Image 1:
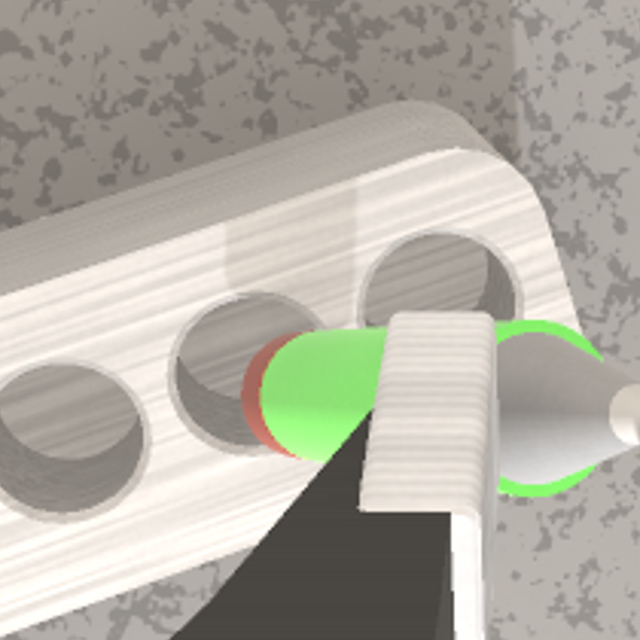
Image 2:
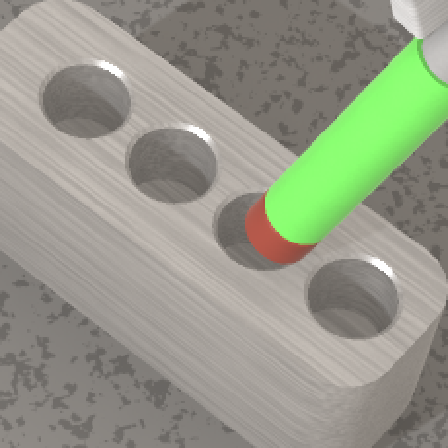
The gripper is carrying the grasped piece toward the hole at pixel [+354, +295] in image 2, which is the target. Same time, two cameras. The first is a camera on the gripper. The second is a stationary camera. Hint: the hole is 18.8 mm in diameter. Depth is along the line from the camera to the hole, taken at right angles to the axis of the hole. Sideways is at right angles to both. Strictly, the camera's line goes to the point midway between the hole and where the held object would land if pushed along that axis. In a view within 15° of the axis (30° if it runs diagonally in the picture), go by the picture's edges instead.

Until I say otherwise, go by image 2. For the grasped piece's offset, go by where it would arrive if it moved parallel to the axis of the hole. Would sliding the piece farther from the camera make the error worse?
Yes
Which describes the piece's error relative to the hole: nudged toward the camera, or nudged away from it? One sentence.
It's nudged away from the camera.
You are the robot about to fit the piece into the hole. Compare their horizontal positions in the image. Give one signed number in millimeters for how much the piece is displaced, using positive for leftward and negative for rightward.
+18.6 mm
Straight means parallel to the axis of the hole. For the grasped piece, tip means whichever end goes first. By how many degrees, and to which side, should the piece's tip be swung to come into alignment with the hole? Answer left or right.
19 degrees, right
